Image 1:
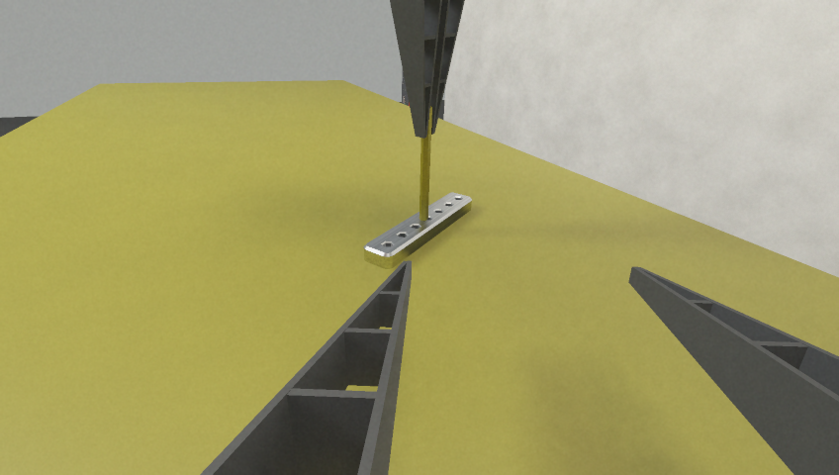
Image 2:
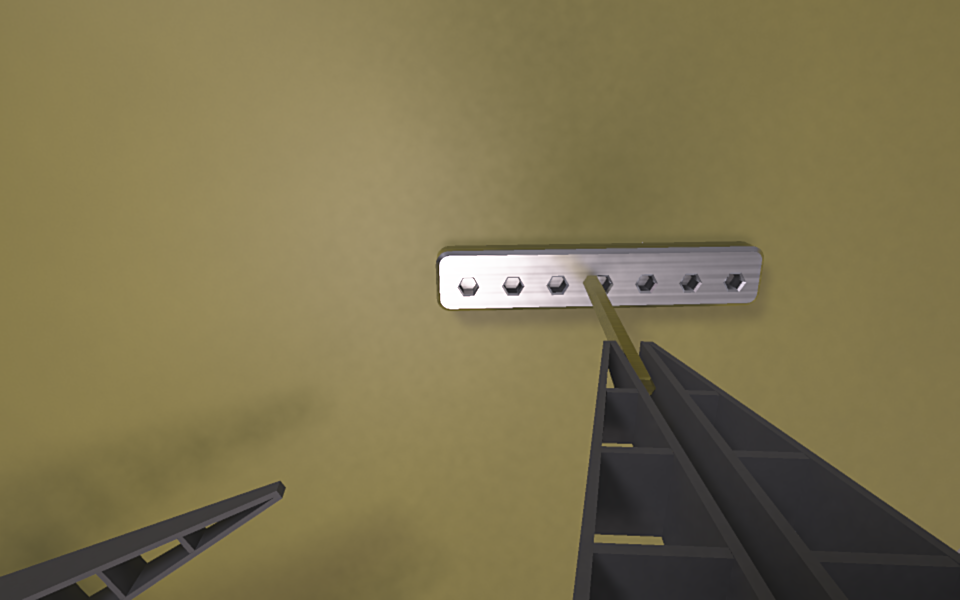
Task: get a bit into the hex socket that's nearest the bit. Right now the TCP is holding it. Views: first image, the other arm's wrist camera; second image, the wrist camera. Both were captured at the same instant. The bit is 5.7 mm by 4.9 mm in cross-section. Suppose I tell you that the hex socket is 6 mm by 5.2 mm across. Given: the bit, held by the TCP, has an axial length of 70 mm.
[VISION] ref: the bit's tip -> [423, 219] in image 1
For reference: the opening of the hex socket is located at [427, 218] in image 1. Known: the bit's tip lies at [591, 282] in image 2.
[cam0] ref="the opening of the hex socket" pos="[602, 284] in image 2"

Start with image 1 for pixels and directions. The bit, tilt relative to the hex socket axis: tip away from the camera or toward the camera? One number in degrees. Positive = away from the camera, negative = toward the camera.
4
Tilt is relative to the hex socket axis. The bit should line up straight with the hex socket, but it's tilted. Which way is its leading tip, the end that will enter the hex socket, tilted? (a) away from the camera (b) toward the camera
a
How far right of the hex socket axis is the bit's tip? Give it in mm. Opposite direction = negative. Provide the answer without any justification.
-2.6
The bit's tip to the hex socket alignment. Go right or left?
right
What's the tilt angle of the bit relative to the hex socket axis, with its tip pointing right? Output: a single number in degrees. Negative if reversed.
1
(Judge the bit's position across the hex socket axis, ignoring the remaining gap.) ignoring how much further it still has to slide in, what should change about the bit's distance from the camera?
make it farther
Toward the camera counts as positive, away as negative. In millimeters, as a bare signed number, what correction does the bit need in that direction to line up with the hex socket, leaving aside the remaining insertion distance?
-2.6
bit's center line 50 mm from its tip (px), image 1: [426, 142]
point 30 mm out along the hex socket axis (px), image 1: [429, 173]
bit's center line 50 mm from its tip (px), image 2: [622, 347]
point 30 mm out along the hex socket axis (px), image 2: [628, 316]
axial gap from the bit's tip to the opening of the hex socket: 0.3 mm
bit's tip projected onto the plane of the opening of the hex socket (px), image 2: [591, 282]
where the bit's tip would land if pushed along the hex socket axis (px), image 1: [423, 219]
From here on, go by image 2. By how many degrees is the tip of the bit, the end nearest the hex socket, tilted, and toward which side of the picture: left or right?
4° to the right
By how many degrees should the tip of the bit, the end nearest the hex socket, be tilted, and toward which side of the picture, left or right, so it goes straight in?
4° to the left
